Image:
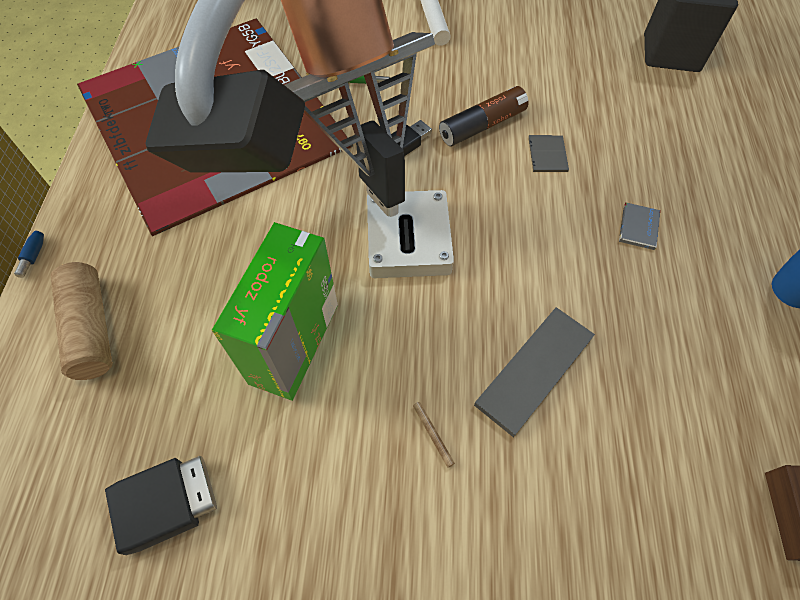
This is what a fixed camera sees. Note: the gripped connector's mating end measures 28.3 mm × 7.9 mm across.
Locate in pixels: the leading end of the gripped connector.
(382, 201)

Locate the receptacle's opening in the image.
(406, 233)

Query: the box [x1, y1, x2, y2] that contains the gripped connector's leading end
[366, 187, 398, 216]

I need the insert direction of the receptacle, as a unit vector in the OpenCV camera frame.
[0.00, 0.48, 0.88]

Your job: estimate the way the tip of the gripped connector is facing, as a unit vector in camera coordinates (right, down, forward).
[0.01, 0.60, 0.80]

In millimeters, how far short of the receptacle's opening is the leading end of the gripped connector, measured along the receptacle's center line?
15.5 mm

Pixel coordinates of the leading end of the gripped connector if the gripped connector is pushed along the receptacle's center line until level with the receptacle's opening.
(382, 217)

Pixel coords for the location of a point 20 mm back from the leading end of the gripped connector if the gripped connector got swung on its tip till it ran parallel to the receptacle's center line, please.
(381, 179)

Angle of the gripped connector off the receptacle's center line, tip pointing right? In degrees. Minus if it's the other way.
1

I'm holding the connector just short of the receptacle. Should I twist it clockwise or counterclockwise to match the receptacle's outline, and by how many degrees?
Clockwise, 29 degrees.

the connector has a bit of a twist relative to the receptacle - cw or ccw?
ccw

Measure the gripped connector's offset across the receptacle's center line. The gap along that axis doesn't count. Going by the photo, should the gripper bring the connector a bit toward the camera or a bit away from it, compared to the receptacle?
A bit toward the camera, 12.3 mm.

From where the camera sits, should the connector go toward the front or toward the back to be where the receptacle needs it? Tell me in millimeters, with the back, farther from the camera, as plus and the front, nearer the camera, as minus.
-12.3 mm

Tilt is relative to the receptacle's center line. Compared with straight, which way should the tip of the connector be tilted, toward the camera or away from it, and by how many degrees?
Away from the camera, 8°

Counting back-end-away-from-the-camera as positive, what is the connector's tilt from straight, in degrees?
8 degrees
